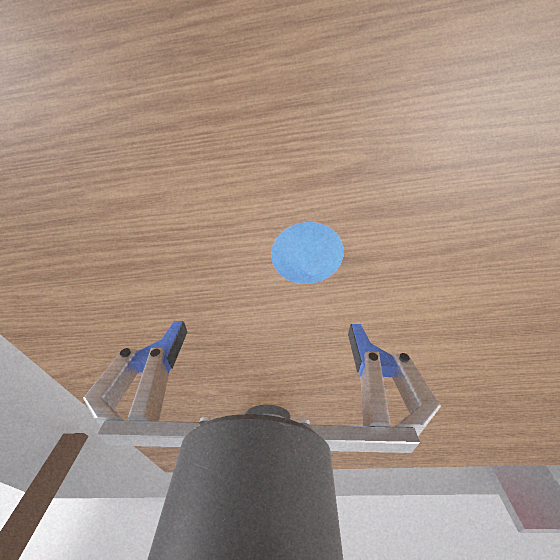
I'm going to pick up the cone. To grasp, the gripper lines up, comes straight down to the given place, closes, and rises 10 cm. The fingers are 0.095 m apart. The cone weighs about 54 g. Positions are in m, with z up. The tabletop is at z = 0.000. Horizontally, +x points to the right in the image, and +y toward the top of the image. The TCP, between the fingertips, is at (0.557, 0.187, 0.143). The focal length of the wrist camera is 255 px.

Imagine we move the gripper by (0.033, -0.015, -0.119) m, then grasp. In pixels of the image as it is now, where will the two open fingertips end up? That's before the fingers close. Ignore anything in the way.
(260, 247) and (357, 248)

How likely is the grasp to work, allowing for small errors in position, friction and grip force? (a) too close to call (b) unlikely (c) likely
b

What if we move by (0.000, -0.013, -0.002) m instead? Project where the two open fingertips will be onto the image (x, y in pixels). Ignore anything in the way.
(191, 338) and (345, 341)

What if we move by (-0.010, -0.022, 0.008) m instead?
(173, 361) and (328, 364)
